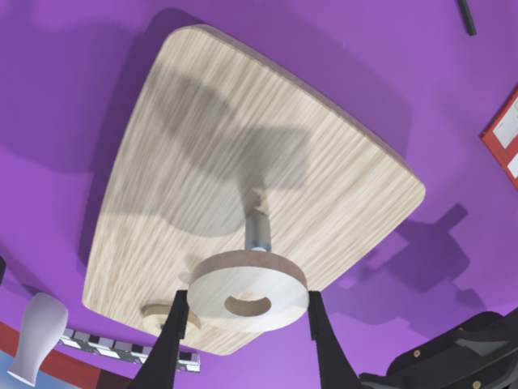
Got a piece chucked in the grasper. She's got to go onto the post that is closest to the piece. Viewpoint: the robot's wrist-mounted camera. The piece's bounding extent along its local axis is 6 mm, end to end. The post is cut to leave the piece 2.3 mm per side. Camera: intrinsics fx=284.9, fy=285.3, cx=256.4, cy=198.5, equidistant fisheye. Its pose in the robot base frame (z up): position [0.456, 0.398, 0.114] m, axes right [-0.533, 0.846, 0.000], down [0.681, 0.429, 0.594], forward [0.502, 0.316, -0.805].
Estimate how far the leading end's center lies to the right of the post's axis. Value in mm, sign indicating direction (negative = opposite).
-3

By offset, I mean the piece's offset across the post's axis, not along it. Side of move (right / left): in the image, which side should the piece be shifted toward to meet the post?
Right

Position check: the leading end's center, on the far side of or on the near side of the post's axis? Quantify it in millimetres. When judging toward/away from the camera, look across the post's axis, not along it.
0 mm

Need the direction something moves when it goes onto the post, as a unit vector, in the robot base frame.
[0.00, 0.00, -1.00]

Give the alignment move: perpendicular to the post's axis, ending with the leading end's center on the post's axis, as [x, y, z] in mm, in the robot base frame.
[-1.9, 2.6, 0.0]

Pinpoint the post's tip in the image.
(257,253)

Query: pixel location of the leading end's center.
(248,288)

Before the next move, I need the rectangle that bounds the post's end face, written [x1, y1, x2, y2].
[249, 247, 266, 258]

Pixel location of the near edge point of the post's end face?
(258,247)

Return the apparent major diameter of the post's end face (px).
17 px

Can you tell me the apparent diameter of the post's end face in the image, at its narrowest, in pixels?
12 px

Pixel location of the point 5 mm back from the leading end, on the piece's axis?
(248,301)

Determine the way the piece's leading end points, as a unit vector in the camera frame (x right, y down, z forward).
[0.00, -0.59, 0.80]

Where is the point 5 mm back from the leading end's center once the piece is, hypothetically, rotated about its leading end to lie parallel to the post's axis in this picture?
(248,301)

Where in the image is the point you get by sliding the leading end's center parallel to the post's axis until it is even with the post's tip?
(249,253)
